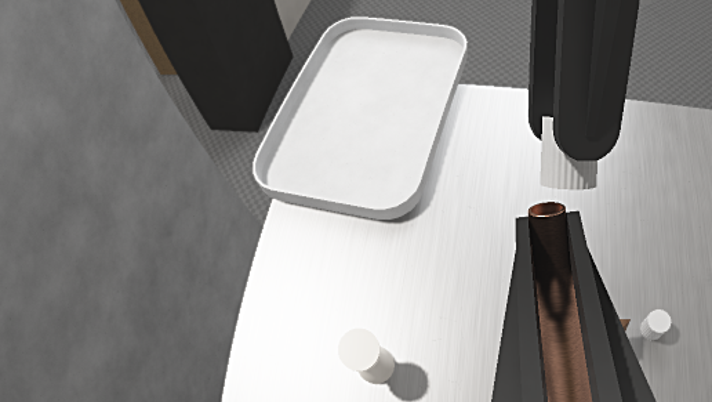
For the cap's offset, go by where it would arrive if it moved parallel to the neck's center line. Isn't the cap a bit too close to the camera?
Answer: No
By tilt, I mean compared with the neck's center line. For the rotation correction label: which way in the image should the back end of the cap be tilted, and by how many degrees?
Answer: Left, 7°
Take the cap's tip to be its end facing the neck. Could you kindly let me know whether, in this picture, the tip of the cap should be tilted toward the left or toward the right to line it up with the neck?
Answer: The tip should be tilted toward the right.
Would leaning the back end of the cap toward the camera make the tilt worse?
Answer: No
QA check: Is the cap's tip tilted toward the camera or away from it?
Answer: The tip is tilted 11° toward the camera.
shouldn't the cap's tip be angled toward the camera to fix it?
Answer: no
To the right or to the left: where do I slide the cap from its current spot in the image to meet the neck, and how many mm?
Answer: To the left, 7.9 mm
